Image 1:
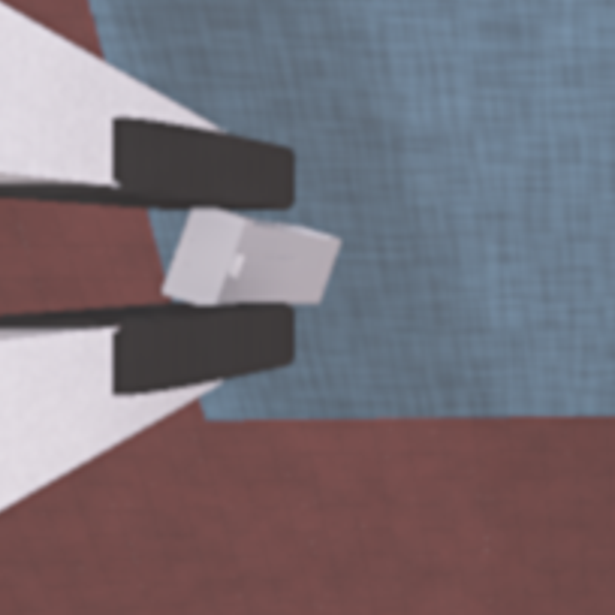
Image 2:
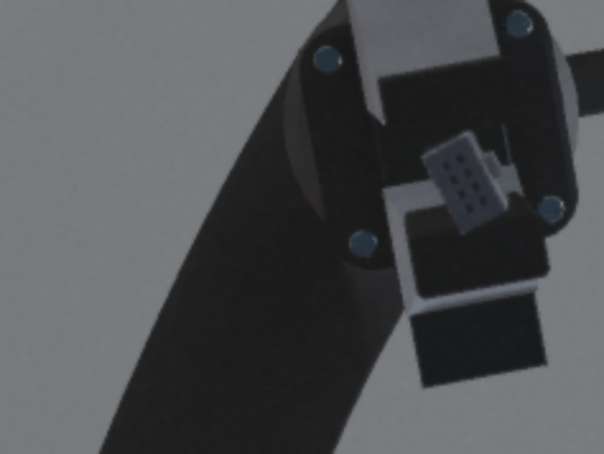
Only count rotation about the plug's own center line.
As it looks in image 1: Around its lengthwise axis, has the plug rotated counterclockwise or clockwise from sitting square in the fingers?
Clockwise

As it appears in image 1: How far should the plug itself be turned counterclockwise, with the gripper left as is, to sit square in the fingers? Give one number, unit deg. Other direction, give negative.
18

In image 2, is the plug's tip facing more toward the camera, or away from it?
Toward

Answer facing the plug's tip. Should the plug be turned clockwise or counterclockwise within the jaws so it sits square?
Clockwise

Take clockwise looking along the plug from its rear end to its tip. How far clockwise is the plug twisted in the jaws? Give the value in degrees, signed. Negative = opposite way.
18

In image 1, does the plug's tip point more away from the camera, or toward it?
Away
